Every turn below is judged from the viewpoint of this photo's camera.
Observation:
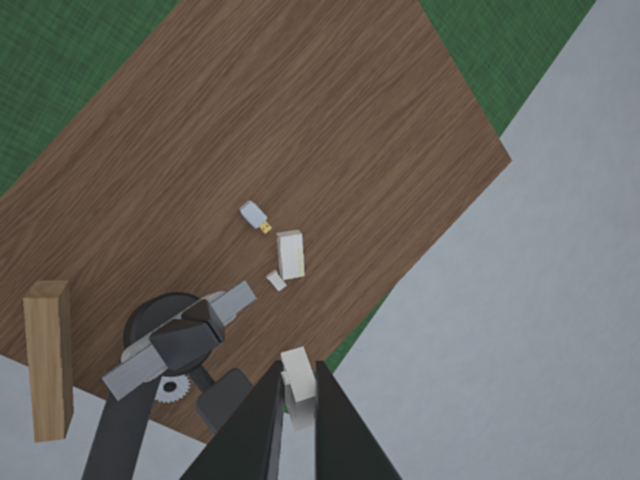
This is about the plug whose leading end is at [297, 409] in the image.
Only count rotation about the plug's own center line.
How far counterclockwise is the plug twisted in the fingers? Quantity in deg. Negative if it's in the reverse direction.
20

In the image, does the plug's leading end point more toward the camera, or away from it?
away
